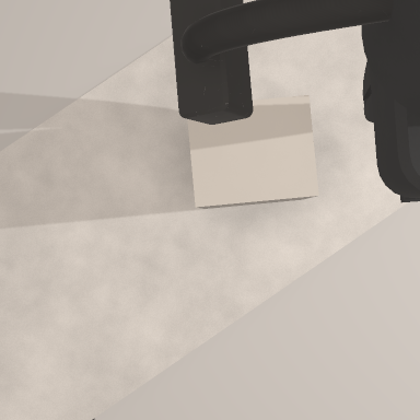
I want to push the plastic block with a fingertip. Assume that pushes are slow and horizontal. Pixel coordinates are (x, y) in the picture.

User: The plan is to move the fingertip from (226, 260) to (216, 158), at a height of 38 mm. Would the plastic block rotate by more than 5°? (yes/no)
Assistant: yes
